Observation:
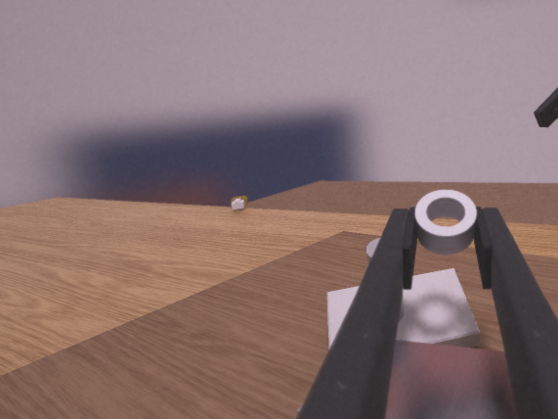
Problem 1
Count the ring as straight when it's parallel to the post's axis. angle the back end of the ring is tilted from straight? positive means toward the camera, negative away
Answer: +12°
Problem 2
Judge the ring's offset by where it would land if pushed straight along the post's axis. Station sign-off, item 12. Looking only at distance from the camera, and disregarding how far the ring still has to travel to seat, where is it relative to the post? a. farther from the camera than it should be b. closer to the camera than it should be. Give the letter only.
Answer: b
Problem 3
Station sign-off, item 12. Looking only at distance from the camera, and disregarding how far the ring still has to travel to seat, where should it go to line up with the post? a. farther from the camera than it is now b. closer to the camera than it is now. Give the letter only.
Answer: a
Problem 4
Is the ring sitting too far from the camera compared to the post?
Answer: No
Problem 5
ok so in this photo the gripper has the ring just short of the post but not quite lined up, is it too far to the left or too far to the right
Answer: too far to the right
